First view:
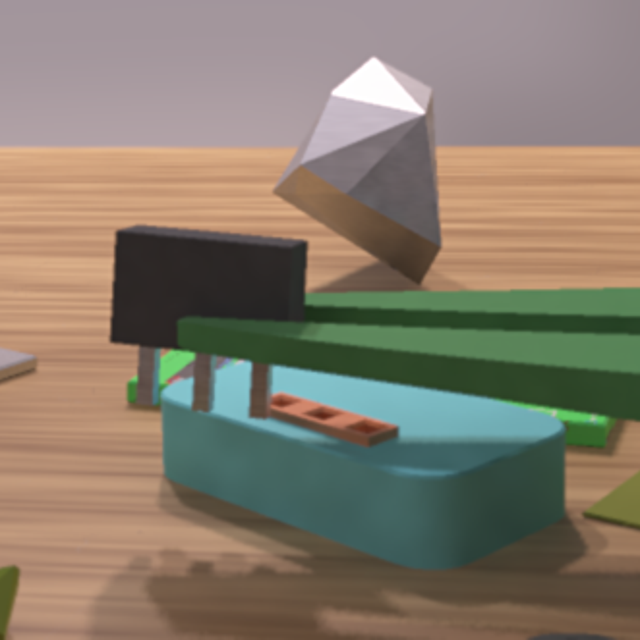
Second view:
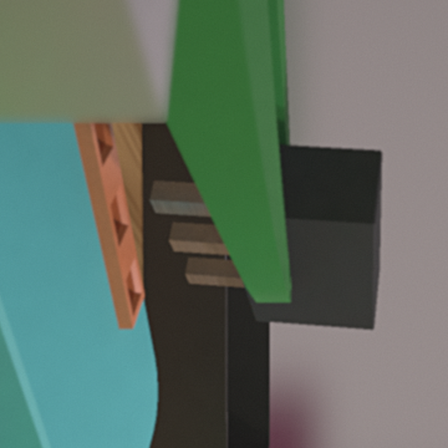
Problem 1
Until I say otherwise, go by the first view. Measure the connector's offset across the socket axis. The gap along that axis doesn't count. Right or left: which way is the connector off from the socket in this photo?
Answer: It's off to the left.
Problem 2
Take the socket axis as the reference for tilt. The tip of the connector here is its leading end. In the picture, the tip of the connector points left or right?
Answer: left
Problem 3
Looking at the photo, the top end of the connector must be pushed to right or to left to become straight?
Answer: left
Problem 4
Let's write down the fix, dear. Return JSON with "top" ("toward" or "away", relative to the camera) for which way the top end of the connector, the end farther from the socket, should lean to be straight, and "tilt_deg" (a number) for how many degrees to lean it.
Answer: {"top": "toward", "tilt_deg": 5}
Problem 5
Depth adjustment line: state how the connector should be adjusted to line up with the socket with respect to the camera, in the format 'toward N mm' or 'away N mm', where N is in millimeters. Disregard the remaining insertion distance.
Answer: away 3.6 mm
